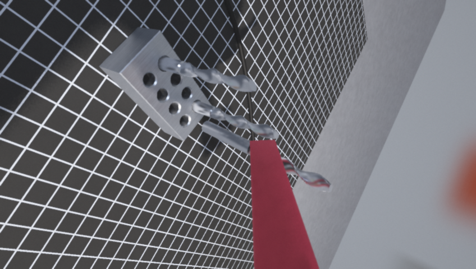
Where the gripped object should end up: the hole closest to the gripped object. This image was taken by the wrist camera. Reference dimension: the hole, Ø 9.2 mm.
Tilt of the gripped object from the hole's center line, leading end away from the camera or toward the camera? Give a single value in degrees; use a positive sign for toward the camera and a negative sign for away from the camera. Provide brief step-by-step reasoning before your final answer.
If it were straight, the gripped object would be seen about 47° from end-on
It's seen about 50° from end-on
Its tail end leans 50 - 47 = 3° away from the camera, so its leading end points toward the camera
=> 3

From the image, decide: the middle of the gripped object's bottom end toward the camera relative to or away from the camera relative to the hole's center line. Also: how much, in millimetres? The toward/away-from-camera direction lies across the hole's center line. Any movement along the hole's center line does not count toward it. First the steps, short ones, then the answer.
Leading end at (205, 125), hole at (185, 120)
Gap along the axis ≈ 18.5 mm
Pushed straight in, it lands at (189, 119)
Its miss has a component of 3.2 px away from the camera
Scale that way ≈ 0.94 px/mm
Offset = 3.2 / 0.94 = 3.4 mm
=> 3.4 mm away

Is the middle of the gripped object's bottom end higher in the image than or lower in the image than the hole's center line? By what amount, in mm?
2.4 mm higher

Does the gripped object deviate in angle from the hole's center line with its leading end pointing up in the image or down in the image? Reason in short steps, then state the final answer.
Leading end at (205, 125)
50 mm back along its center line: (258, 152)
If it were straight, that would be at (258, 147)
The difference has a component of 4.5 px down in the image
At about 1.54 px/mm, that's 4.5 / 1.54 = 2.9 mm
Its tail end leans asin(2.9 / 50) = 3° that way, so its leading end points up in the image
=> Up
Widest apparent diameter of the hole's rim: 12 px
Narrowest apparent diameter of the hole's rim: 9 px
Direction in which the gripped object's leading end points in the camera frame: [-0.75, -0.36, 0.56]
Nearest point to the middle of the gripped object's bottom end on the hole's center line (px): (201, 127)
